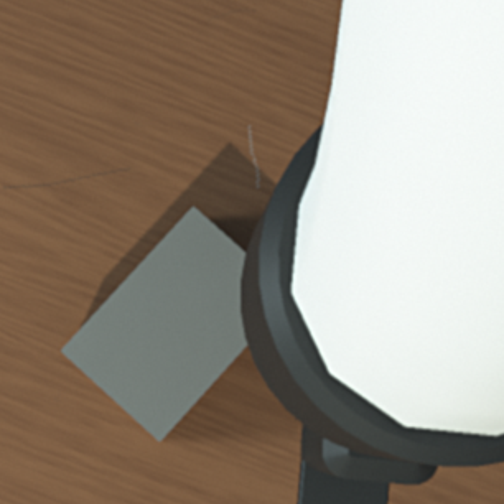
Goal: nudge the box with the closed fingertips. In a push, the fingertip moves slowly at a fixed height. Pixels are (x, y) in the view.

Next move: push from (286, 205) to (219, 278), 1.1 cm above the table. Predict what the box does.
It slides along with almost no turn.
